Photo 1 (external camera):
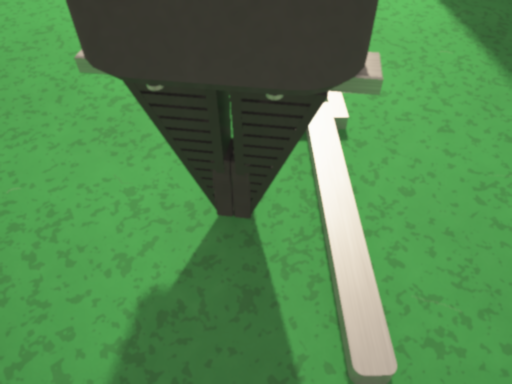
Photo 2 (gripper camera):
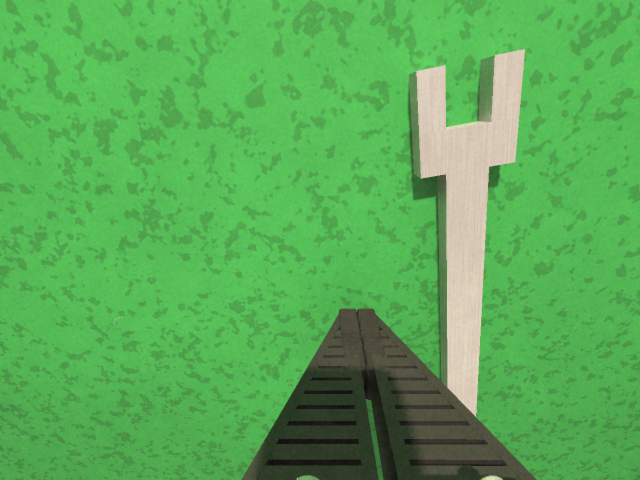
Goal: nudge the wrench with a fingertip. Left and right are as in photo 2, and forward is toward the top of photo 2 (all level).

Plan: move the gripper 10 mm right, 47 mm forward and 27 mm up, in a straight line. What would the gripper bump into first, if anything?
Nothing
